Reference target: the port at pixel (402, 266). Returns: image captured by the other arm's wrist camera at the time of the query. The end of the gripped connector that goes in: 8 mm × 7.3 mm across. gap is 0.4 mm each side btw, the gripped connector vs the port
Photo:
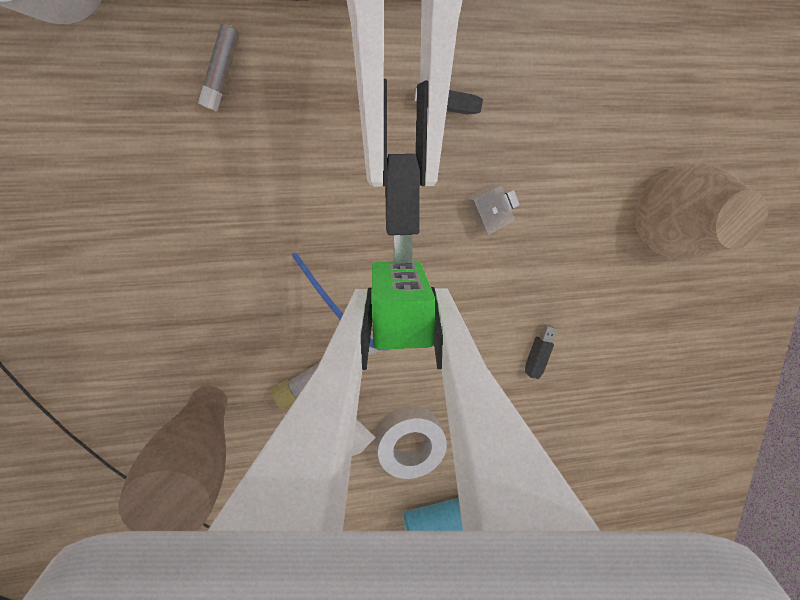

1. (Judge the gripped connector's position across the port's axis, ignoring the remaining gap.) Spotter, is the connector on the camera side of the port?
No
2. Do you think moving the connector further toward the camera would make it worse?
No
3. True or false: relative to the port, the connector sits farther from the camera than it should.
True
